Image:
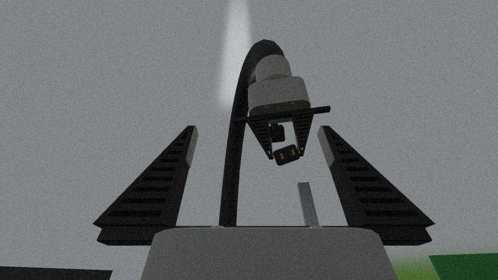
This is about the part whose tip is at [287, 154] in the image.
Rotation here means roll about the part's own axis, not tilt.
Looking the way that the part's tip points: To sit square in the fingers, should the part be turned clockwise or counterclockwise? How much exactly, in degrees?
Counterclockwise, 14 deg

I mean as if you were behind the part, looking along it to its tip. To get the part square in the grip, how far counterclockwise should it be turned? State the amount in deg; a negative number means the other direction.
14

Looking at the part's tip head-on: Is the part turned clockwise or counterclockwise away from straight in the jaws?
Counterclockwise

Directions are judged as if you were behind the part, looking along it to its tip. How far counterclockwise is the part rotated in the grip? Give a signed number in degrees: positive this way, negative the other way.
-14
